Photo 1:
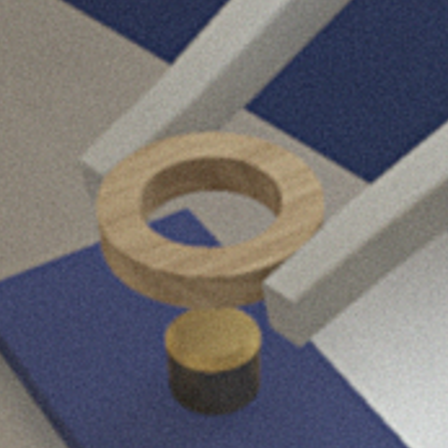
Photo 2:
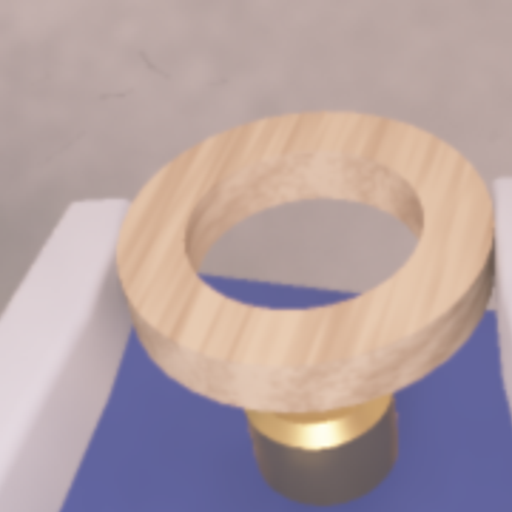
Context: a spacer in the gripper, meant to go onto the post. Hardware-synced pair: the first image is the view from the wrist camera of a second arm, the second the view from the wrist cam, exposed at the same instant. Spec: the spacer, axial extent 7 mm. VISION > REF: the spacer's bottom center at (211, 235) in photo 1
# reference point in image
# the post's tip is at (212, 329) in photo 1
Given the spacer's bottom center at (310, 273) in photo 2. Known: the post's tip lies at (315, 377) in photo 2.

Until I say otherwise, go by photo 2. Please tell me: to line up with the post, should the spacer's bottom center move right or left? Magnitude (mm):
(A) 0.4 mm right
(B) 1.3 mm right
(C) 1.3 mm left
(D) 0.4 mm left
C
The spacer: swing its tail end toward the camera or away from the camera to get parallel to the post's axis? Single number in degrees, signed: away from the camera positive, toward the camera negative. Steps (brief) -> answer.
Bottom at (310, 273)
10 mm back along its center line: (300, 207)
If it were straight, that would be at (300, 207)
The difference has a component of 0.0 px away from the camera
At about 5.85 px/mm, that's 0.0 / 5.85 = 0.0 mm
Its tail end leans asin(0.0 / 10) = 0° that way
=> 0
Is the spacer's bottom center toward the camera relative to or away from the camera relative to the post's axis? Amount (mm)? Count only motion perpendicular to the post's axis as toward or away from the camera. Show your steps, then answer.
Photo 2: bottom at (310, 273), post at (315, 377)
Photo 1: bottom at (211, 235), post at (212, 329)
Let g be the gap along the axis, d the offset away from photo 2's camera, and s the offset to the right in photo 2
s ≈ 1.3 mm
In photo 2 it looks 12.0 mm out along the axis: 0.67 g + 0.74 d = 12.0
In photo 1 it looks 17.3 mm out along the axis: 0.75 g - 0.52 d + 0.41 s = 17.3
Solving: g = 20.6 mm, d = -2.5 mm
=> 2.5 mm toward
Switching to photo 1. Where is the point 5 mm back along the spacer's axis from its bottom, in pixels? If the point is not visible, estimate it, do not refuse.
(210, 212)
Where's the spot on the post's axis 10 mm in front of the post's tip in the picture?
(210, 290)
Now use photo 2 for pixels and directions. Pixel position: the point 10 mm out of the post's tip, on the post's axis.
(307, 323)
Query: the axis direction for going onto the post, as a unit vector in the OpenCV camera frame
[0.04, 0.66, 0.75]
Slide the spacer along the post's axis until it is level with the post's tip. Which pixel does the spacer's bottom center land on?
(328, 391)
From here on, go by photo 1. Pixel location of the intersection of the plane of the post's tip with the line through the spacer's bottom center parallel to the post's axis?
(215, 320)
